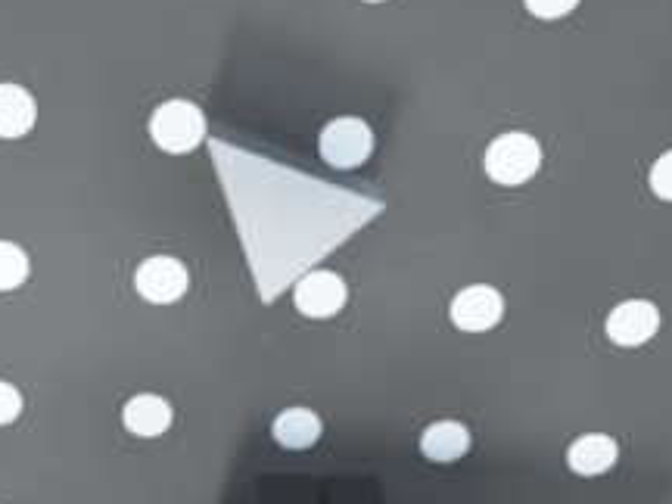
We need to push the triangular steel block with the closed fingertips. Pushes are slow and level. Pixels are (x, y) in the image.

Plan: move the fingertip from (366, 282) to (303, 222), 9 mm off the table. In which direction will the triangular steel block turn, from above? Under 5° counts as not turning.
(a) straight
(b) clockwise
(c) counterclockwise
a
